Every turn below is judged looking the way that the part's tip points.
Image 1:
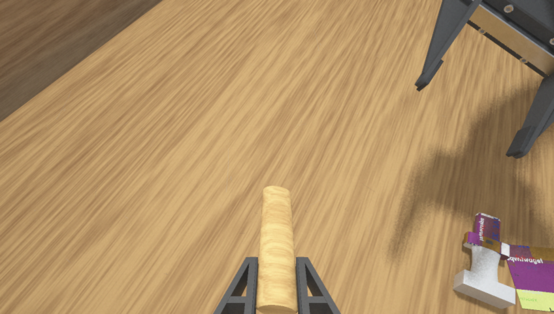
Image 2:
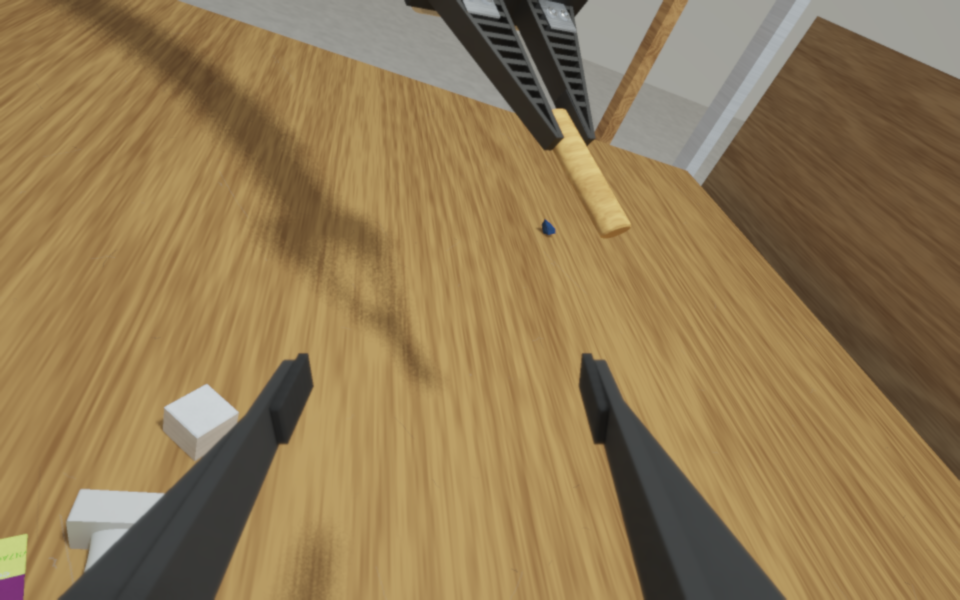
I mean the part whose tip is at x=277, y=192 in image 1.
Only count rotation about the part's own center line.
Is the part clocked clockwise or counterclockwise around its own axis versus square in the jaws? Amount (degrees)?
clockwise, 15.0 degrees

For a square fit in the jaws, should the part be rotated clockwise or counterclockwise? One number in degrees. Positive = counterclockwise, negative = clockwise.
15.0
